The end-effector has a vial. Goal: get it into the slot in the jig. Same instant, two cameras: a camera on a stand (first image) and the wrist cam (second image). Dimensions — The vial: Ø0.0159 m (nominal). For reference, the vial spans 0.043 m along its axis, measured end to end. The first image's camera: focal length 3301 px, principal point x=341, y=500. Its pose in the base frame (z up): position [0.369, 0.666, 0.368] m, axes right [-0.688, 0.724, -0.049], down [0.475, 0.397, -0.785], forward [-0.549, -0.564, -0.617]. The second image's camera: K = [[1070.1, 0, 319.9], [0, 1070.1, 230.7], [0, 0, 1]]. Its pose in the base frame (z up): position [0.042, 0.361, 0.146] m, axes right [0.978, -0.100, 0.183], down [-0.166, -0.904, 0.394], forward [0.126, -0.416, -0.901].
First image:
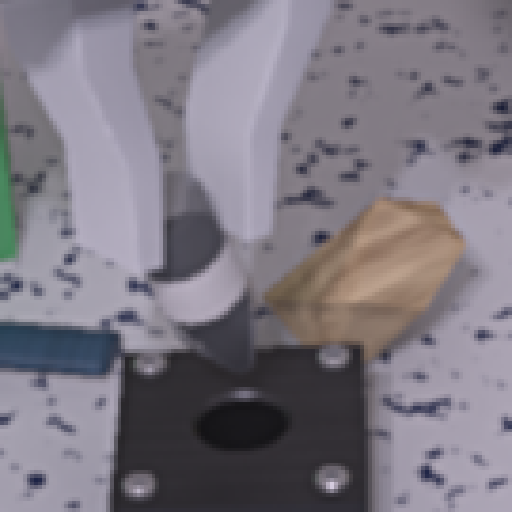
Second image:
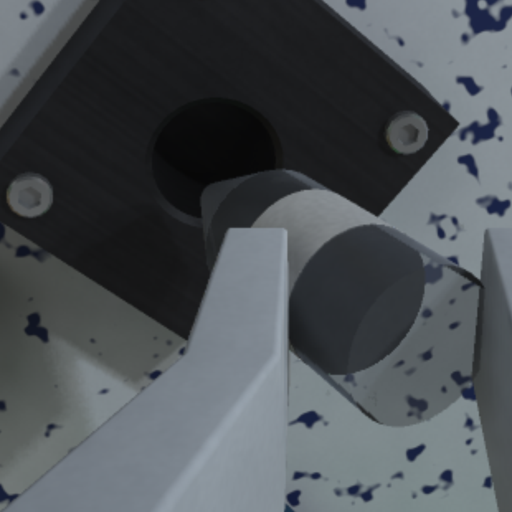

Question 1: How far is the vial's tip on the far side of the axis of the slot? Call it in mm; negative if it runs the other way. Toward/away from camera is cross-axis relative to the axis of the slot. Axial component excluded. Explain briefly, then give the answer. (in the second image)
The second image: tip at x=215, y=198, slot at x=214, y=164
The first image: tip at x=242, y=364, slot at x=241, y=421
Let g be the gap along the axis, d the offset away from the second image's camera, and s the offset to the right in the second image
s ≈ -1.0 mm
In the second image it looks 3.9 mm out along the axis: 0.35 g + 0.94 d + 0.01 s = 3.9
In the first image it looks 10.0 mm out along the axis: 0.8 g + 0.4 d - 0.44 s = 10.0
Solving: g = 12.1 mm, d = -0.4 mm
Final answer: -0.4
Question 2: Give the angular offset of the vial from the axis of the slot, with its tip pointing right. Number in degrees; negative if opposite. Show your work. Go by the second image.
Tip at x=215, y=198
30 mm back along its center line: x=345, y=291
If it were straight, that would be at x=245, y=312
The difference has a component of 103.5 px right
At about 10.25 px/mm, that's 103.5 / 10.25 = 10.1 mm
Its rear end leans asin(10.1 / 30) = 20° that way, so its tip points left
Final answer: -20
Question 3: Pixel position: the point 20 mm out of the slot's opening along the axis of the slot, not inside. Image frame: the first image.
x=234, y=330
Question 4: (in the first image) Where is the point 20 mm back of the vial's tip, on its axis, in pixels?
x=205, y=293
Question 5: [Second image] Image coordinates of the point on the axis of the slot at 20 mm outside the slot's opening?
x=231, y=223
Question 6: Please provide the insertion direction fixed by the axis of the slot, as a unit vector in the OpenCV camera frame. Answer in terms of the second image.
[-0.18, -0.39, 0.90]
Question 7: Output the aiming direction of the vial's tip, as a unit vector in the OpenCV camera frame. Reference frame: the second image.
[-0.51, -0.33, 0.79]
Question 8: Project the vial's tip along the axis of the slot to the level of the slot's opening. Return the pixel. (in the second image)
x=206, y=164
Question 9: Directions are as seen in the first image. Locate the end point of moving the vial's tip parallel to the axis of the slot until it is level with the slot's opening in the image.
x=246, y=418
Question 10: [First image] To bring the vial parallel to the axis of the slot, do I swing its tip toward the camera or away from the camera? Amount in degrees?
13 degrees toward
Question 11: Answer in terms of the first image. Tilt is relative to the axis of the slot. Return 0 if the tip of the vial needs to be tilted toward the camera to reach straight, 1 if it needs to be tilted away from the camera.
0
